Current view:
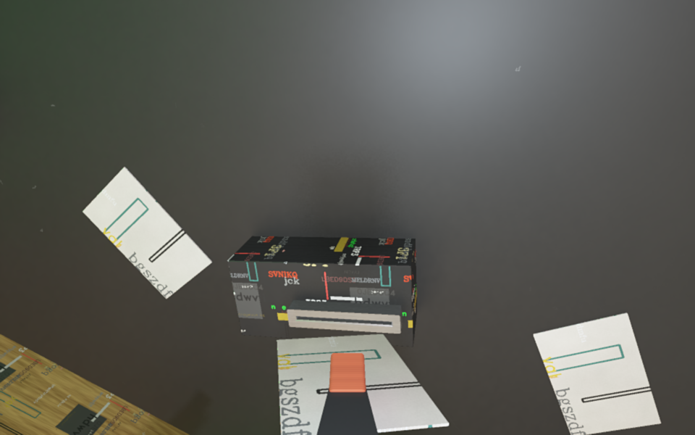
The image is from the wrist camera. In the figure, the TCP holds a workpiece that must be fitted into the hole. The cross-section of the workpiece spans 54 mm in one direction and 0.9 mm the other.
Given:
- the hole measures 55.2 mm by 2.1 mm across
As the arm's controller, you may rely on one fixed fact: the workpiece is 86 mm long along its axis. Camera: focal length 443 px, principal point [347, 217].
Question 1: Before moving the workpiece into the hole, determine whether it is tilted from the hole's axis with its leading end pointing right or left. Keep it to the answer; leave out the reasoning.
Left
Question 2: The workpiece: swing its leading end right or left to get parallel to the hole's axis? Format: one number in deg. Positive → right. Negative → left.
15
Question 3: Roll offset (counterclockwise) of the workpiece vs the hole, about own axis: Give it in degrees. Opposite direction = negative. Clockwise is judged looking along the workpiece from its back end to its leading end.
-4
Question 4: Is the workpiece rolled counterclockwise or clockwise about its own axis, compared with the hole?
Clockwise
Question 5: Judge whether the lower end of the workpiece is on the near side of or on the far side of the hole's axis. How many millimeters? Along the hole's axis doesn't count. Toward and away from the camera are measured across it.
Near side, 6.8 mm
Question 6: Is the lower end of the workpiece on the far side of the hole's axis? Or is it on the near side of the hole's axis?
Near side
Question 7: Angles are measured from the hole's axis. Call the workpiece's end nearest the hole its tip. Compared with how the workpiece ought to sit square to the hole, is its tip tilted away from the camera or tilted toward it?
Away from the camera
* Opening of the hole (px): [342, 321]
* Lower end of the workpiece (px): [331, 337]
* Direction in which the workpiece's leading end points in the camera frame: [-0.17, -0.08, 0.98]
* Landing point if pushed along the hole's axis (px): [341, 310]
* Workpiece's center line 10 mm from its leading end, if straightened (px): [326, 350]
